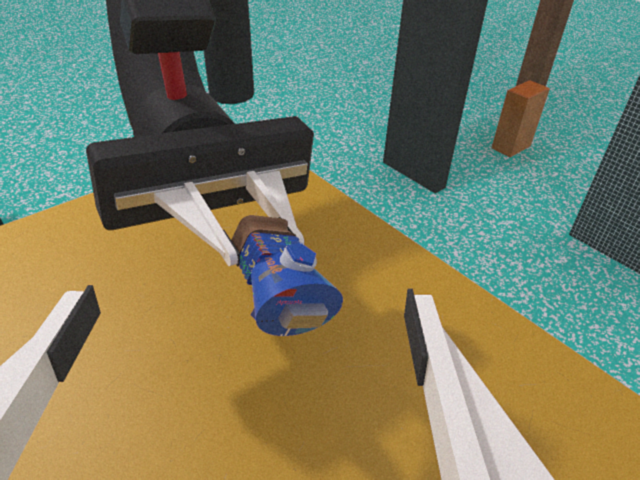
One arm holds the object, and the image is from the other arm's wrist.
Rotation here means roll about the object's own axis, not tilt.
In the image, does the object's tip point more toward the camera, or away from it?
Toward

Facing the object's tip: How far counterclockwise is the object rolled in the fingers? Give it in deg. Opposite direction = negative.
-19
